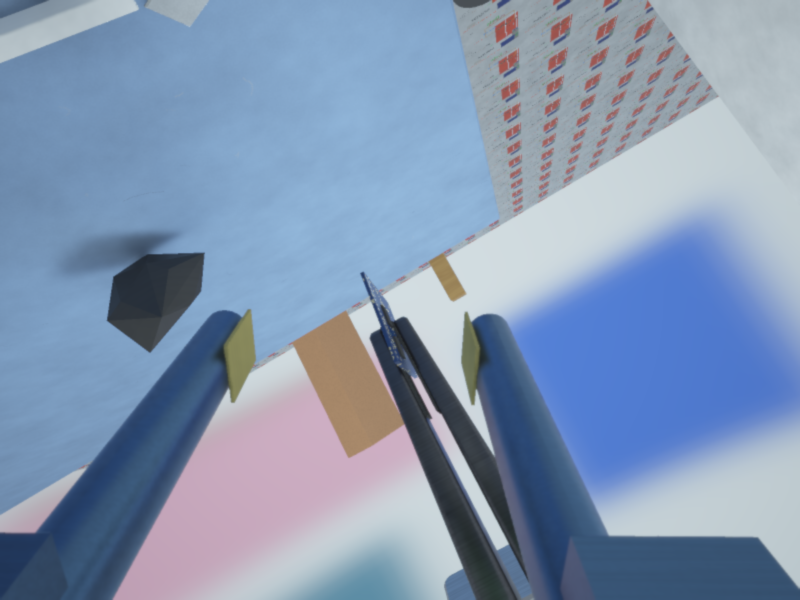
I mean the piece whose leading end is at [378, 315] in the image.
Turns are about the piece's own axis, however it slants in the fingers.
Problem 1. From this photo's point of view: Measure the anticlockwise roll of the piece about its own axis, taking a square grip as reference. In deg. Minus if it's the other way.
-6
